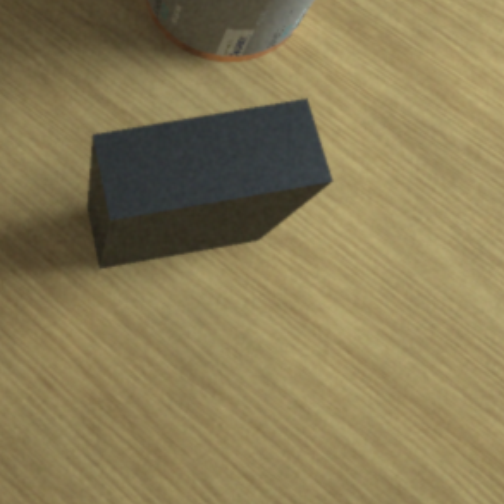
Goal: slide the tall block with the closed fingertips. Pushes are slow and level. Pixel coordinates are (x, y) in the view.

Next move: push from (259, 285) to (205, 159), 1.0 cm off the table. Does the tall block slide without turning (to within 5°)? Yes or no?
No
